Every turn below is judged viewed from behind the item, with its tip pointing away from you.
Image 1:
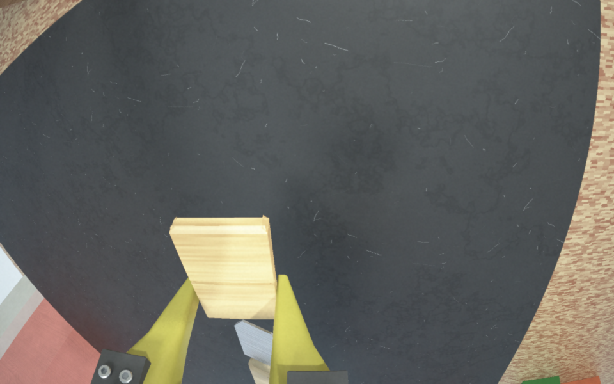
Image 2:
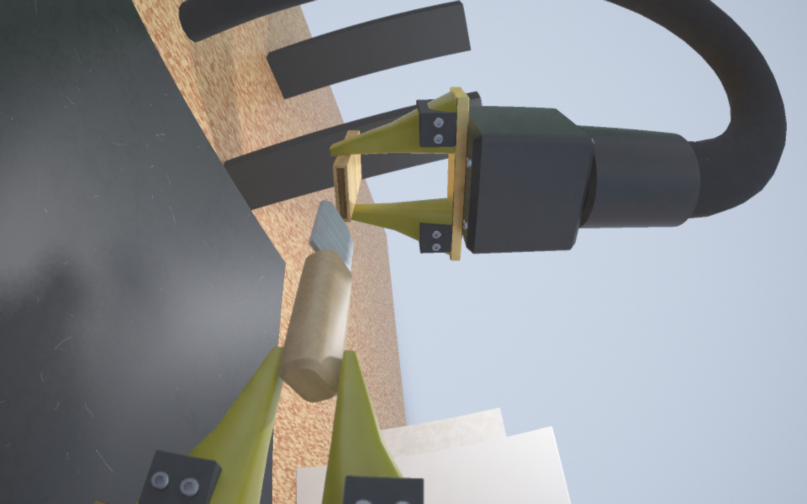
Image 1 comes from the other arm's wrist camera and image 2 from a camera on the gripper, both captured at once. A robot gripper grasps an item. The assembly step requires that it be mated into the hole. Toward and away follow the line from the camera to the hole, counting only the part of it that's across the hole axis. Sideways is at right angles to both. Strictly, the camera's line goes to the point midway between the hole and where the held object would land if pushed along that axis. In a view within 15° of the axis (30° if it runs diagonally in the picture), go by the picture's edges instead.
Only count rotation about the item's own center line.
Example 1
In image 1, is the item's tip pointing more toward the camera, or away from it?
toward

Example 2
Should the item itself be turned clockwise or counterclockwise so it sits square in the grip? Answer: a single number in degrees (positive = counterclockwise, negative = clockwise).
-26.0

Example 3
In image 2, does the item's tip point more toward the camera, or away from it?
away
